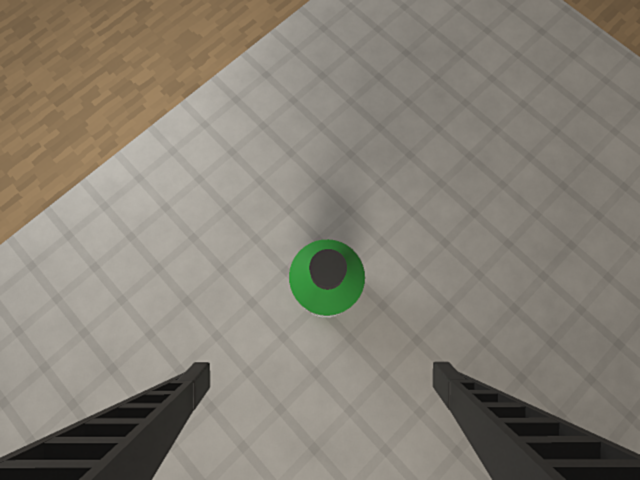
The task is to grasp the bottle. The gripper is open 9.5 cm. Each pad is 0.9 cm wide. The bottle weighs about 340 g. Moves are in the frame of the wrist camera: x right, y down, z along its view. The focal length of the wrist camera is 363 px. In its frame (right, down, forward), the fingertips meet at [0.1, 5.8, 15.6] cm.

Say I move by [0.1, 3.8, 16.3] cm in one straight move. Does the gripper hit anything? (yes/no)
no

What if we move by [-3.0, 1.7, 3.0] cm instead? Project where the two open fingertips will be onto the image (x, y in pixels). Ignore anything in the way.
[168, 387] and [354, 386]

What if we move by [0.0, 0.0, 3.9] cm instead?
[233, 348] and [410, 347]
